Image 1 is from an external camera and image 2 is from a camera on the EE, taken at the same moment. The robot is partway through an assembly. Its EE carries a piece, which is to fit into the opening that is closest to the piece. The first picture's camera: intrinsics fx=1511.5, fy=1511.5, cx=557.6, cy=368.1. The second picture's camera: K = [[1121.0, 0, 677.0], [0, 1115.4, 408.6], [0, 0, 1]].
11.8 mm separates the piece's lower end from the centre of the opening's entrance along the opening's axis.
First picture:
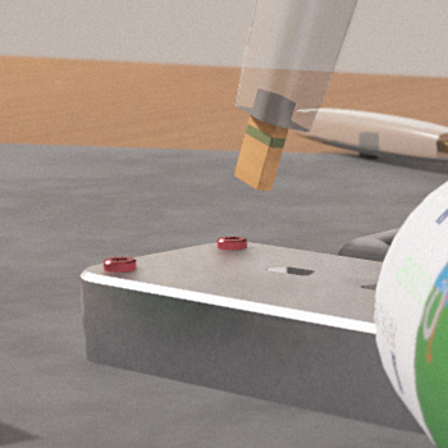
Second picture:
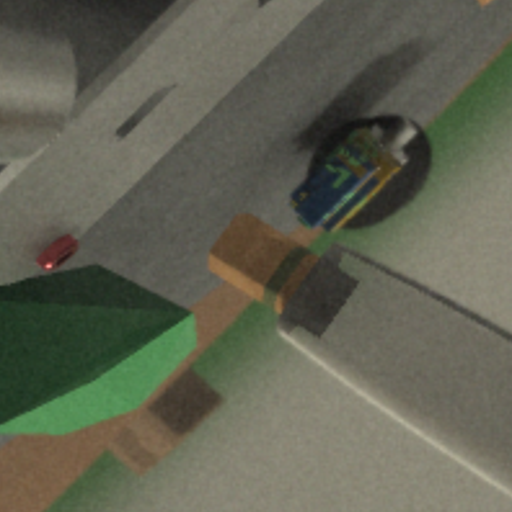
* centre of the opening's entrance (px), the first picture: (293, 270)
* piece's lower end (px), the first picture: (254, 184)
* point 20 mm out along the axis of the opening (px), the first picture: (290, 122)
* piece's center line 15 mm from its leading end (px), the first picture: (284, 75)
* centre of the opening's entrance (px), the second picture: (142, 112)
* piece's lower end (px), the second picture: (225, 236)
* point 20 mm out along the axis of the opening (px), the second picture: (314, 276)
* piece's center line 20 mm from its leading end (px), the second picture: (410, 351)
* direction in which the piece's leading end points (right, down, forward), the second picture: [-0.84, -0.53, -0.08]
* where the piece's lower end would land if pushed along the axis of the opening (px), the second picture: (125, 141)
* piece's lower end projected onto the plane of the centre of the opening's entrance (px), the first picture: (256, 271)
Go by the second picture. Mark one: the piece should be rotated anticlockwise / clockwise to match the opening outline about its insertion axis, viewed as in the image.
anticlockwise
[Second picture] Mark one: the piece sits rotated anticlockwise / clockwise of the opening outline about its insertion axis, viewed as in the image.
clockwise
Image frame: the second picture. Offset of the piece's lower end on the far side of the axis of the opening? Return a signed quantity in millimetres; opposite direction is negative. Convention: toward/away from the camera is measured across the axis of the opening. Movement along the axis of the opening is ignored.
+3.9
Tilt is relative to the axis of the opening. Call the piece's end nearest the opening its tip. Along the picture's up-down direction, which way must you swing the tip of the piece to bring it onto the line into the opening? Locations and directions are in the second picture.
Upward
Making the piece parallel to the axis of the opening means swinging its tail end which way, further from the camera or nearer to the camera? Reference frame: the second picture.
further
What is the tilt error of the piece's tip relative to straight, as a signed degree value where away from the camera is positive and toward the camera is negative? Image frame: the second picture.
+11.7°
